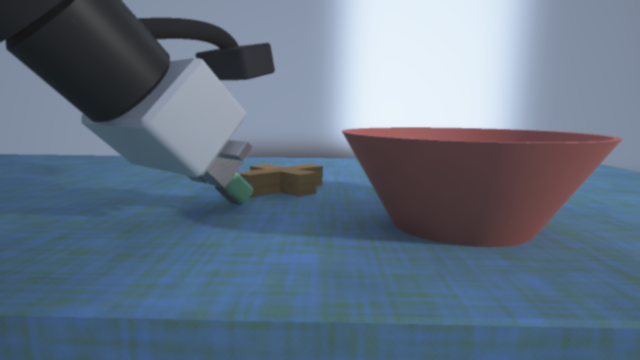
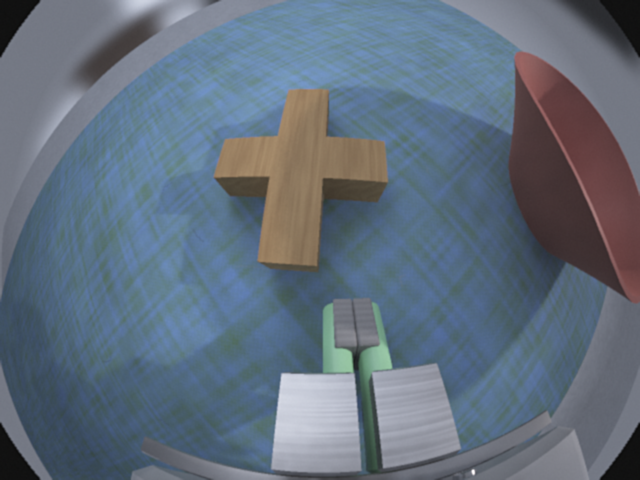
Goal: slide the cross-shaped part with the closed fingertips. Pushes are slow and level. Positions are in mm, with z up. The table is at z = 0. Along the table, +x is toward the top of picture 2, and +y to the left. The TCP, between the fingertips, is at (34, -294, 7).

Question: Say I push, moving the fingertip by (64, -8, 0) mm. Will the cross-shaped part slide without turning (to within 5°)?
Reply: No
